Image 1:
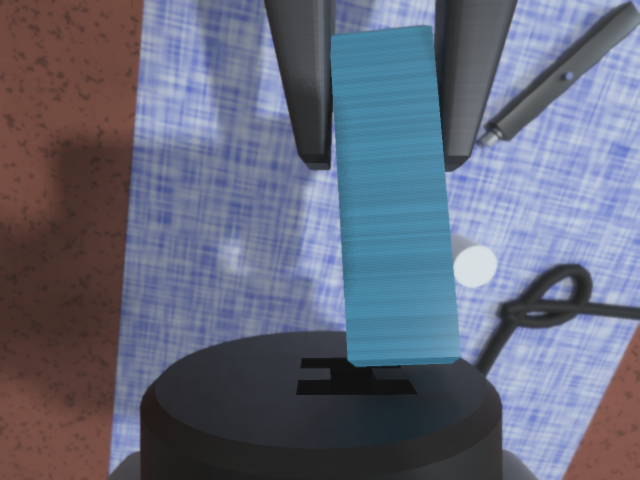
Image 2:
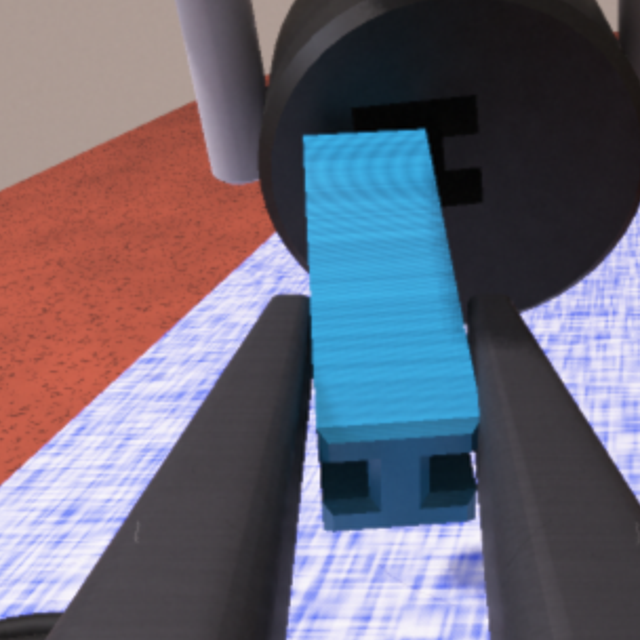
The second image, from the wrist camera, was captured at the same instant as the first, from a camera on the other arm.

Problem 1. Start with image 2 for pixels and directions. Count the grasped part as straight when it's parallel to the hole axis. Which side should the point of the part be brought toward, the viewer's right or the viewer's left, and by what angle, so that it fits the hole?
The viewer's right, 3°
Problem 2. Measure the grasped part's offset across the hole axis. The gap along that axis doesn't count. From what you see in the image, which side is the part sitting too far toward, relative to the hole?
The left
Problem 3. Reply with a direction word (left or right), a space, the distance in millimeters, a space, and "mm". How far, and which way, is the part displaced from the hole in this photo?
left 8 mm
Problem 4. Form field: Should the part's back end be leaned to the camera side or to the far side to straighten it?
The back end should be leaned 7° to the camera side.
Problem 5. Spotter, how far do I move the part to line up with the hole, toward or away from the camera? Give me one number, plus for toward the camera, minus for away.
+1 mm
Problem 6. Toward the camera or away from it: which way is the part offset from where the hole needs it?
Away
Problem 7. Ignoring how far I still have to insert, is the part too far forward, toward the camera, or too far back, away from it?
It's too far back.
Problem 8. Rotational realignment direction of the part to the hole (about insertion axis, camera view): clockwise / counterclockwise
counterclockwise
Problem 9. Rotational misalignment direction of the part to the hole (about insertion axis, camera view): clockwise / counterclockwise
clockwise
